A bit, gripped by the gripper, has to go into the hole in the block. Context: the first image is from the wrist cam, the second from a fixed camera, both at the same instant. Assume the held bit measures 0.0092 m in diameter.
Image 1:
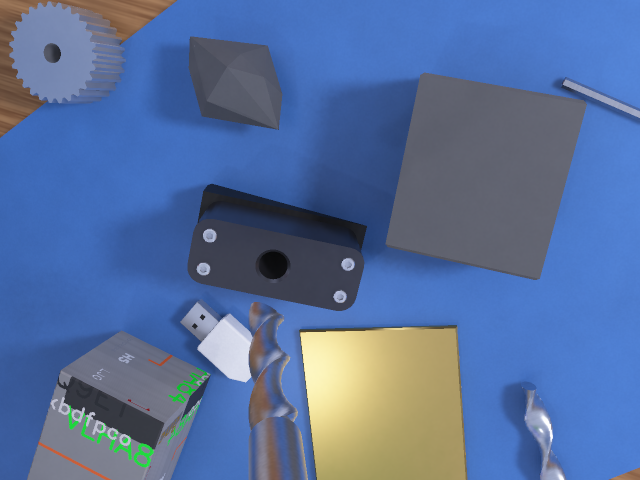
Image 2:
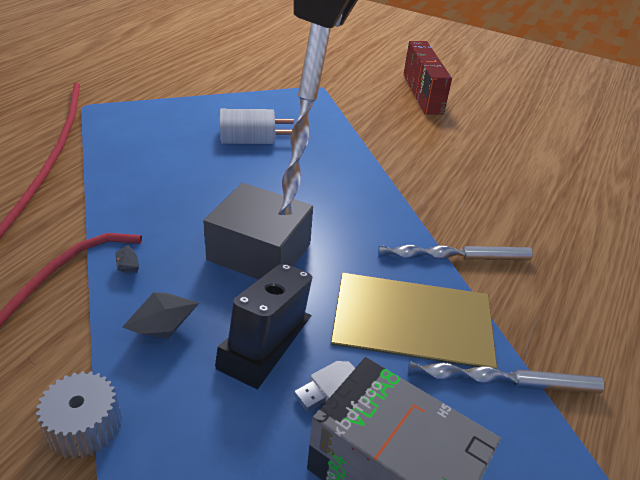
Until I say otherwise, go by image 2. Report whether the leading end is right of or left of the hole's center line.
left
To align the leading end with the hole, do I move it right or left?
right
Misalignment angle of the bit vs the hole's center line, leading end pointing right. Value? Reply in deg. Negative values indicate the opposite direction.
-1
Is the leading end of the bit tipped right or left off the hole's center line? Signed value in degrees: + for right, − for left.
-1
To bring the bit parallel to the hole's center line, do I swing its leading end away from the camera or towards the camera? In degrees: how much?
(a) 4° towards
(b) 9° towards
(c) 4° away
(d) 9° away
c
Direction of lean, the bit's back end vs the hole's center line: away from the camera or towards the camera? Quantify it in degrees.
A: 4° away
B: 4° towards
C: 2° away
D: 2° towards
A
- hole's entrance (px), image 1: [272, 266]
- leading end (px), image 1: [266, 312]
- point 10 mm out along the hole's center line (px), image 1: [271, 276]
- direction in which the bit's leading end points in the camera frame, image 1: [-0.11, -0.26, 0.96]
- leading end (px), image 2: [285, 213]
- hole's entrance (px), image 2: [274, 288]
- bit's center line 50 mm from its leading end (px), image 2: [303, 117]
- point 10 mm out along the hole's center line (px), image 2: [277, 273]
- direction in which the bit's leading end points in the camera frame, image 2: [-0.20, 0.91, 0.36]
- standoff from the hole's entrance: 45.1 mm
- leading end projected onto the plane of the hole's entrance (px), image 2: [272, 288]
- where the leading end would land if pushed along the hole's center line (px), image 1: [272, 261]
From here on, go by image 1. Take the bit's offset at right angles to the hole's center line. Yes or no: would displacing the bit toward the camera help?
No
